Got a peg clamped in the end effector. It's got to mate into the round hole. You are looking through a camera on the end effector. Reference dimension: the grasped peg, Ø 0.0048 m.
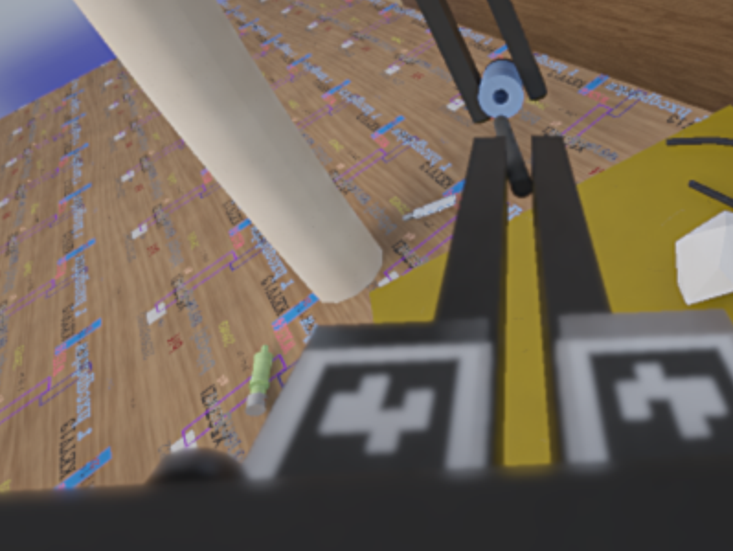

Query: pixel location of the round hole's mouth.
[501, 97]
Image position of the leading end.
[501, 122]
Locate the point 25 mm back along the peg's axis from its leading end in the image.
[508, 143]
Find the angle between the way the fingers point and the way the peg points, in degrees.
6.0
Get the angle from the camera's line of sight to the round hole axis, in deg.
14.2
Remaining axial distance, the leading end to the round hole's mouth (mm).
Can't tell exactly when looking along the axis: about 11 to 31 mm. A side view would help.
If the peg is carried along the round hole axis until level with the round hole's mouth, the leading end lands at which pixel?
[502, 108]
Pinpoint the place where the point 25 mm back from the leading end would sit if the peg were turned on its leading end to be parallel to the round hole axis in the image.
[499, 149]
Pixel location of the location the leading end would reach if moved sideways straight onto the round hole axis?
[500, 109]
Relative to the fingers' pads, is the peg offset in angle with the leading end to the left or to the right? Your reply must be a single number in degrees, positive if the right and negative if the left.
-5.4
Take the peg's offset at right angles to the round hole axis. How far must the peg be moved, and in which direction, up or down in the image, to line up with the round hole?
4 mm up
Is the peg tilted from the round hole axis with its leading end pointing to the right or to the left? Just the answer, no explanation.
Left
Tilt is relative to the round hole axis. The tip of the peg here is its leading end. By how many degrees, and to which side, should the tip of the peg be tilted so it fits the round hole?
5.4° to the right
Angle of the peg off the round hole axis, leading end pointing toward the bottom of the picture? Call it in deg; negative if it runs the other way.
+3.4
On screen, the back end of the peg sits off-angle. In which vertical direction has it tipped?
Up
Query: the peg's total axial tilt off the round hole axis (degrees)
6.4
